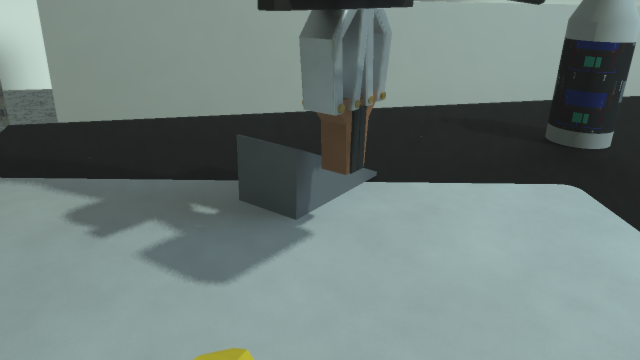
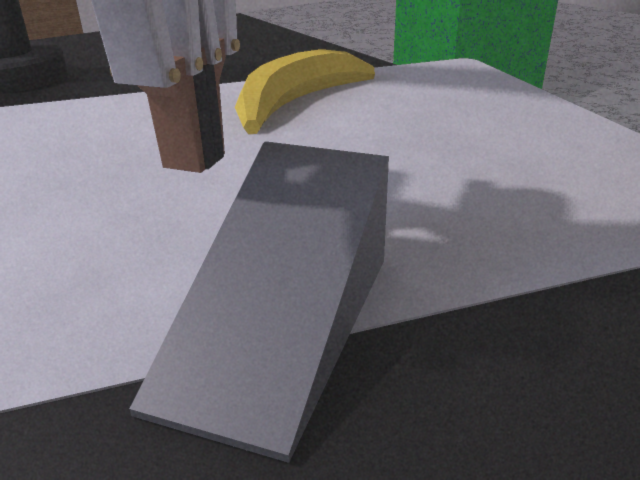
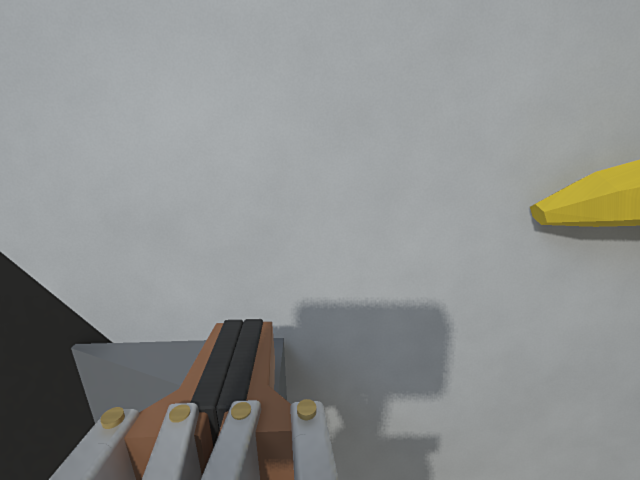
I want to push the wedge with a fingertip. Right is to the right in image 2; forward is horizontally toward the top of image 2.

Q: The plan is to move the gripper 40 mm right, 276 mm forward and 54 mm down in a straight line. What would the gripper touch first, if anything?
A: The banana
